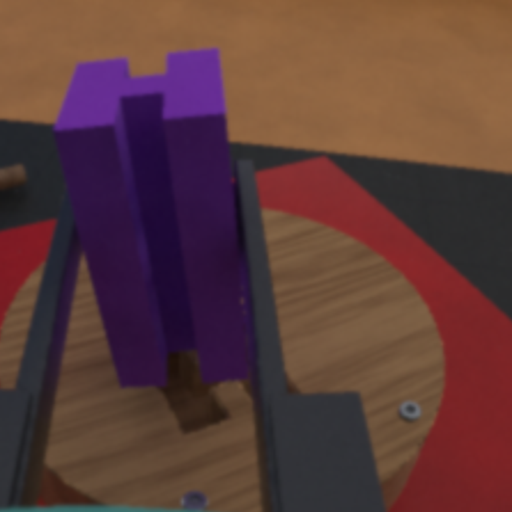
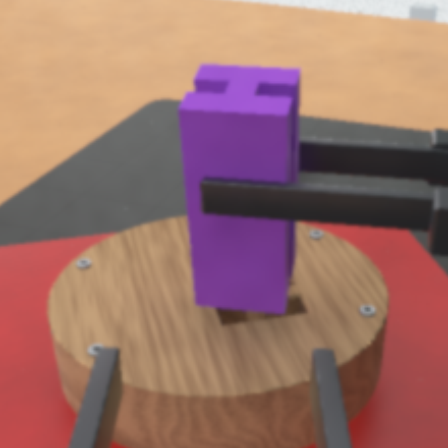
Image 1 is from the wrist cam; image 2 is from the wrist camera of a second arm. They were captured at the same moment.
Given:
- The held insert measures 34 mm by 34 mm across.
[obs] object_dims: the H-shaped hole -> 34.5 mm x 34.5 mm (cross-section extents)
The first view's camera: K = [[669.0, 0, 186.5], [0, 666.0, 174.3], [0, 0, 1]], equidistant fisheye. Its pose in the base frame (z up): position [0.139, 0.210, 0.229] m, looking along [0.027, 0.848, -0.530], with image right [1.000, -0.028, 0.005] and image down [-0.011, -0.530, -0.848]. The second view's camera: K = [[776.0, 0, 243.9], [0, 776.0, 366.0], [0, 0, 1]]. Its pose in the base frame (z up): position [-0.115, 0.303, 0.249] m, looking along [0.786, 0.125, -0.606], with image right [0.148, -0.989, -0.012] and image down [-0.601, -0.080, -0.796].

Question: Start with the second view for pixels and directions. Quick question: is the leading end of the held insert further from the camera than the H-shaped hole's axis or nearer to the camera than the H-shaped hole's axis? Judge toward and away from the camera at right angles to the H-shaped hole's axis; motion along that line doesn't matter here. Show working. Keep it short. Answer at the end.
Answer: The second view: tip at [247, 282], H-shaped hole at [256, 295]
The first view: tip at [184, 338], H-shaped hole at [216, 370]
Let g be the gap along the axis, d the offset away from the second view's camera, and s the offset to the right in the second view
s ≈ -3.6 mm
In the second view it looks 5.0 mm out along the axis: 0.85 g + 0.53 d = 5.0
In the first view it looks -9.4 mm across the axis (right is positive): 0.97 d + 0.24 s = -9.4
Solving: g = 11.4 mm, d = -8.8 mm
=> Nearer

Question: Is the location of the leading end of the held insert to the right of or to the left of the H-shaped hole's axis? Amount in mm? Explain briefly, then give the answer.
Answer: Tip at [247, 282], H-shaped hole at [256, 295]
Gap along the axis ≈ 11.4 mm
Pushed straight in, it lands at [247, 306]
Its miss has a component of 8.8 px to the left
Scale that way ≈ 2.47 px/mm
Offset = 8.8 / 2.47 = 3.6 mm
=> Left, 3.6 mm

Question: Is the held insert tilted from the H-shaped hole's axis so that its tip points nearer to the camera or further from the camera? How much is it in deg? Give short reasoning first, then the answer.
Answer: If it were straight, the held insert would be seen about 59° from end-on
It's seen about 52° from end-on
Its top leans 59 - 52 = 7° nearer to the camera, so its tip points further from the camera
=> Further, 7°

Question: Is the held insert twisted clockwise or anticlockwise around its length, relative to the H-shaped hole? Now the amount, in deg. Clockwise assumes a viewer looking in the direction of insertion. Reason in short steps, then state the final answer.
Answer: Across its tip, its midline runs from [204, 278] to [290, 286]
Matched to the H-shaped hole, that would run from [204, 289] to [288, 275]
So it's rolled about 23° clockwise
=> Clockwise, 23°

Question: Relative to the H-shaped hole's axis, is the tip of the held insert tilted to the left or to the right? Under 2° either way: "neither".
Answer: neither

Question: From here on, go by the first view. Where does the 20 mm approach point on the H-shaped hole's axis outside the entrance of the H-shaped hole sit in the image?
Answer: [218, 322]

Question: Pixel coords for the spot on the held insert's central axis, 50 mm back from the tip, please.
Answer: [160, 193]

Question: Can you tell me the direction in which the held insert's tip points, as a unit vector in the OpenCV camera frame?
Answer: [0.11, 0.84, 0.53]

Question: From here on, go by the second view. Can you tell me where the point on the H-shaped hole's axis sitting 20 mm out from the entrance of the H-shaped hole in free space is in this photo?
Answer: [255, 251]

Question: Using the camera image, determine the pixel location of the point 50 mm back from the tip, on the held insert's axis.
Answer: [243, 167]

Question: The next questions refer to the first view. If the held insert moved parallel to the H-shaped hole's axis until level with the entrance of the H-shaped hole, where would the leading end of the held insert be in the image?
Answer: [184, 365]

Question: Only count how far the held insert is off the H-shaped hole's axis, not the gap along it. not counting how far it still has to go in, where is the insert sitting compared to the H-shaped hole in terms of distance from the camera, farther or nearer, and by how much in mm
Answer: farther, 1.7 mm

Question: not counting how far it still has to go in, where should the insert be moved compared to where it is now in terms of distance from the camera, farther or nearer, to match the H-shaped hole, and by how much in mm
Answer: nearer, 1.7 mm
